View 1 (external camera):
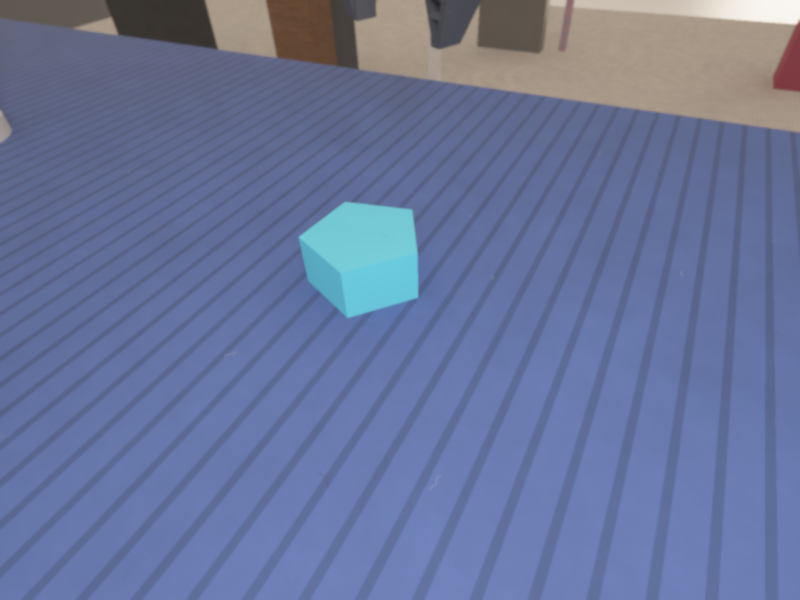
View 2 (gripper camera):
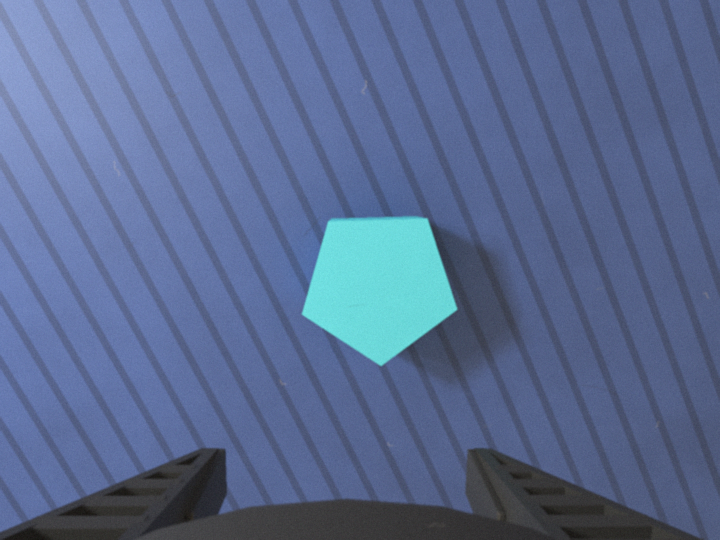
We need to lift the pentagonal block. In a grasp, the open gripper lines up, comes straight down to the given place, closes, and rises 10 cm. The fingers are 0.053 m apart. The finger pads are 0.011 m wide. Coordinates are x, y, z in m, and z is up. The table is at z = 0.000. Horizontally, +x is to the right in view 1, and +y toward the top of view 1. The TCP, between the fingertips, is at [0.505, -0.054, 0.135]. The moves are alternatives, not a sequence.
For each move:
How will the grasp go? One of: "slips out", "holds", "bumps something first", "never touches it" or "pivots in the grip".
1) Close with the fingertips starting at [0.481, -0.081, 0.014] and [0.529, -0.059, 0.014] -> bumps something first
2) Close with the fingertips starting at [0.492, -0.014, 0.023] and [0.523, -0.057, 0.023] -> slips out
